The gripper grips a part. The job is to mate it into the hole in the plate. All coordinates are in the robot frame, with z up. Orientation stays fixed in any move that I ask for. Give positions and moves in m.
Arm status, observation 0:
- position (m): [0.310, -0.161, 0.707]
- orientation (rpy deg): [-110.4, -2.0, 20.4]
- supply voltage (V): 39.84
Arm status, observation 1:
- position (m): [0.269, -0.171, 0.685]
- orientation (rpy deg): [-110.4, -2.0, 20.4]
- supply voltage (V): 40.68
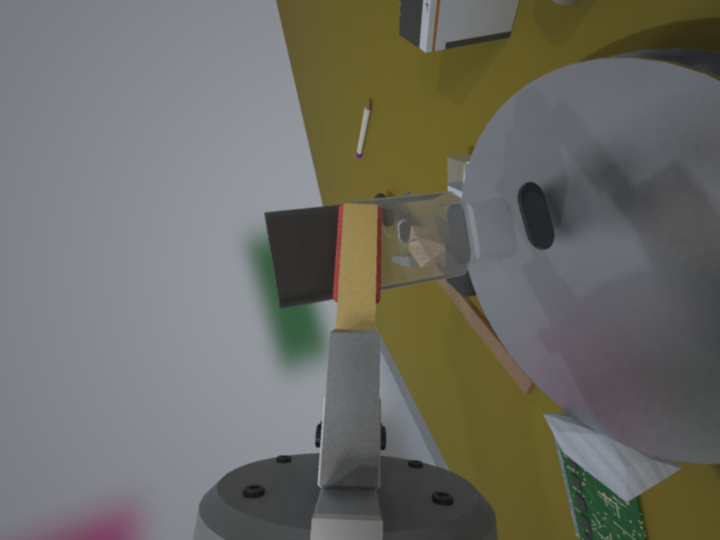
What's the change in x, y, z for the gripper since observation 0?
[-0.041, -0.010, -0.022]
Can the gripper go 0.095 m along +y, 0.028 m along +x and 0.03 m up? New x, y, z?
[0.297, -0.076, 0.715]
